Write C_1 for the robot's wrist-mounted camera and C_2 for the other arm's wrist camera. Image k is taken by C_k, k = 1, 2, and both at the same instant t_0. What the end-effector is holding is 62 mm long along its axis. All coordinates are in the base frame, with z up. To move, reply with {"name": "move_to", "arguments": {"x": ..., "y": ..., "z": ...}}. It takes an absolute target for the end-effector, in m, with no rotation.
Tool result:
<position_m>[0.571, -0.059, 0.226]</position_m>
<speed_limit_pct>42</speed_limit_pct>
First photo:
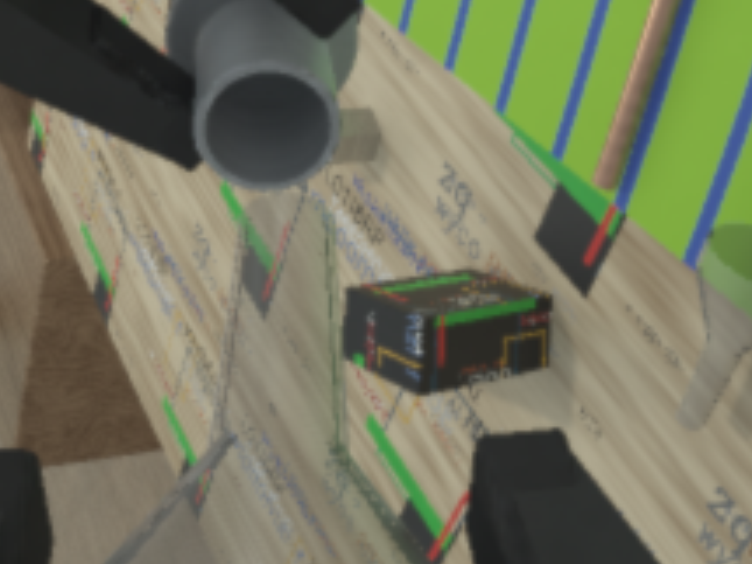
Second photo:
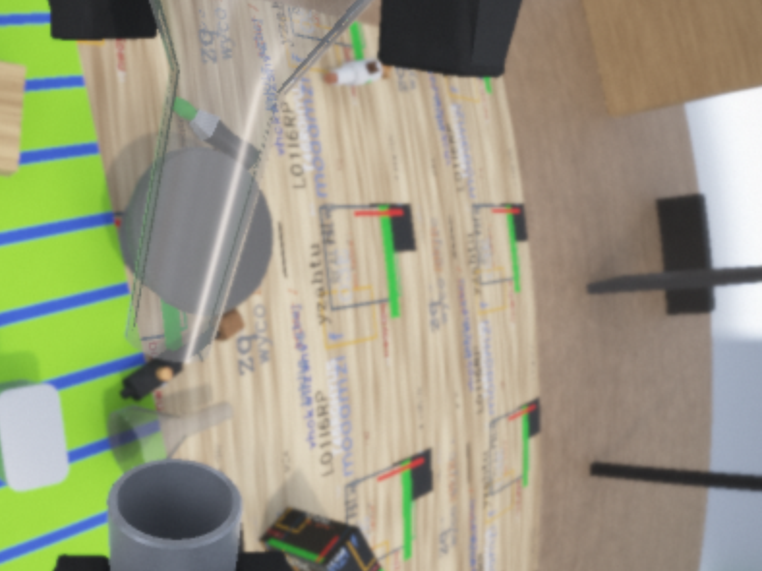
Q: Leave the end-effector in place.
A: {"name": "move_to", "arguments": {"x": 0.571, "y": -0.059, "z": 0.226}}
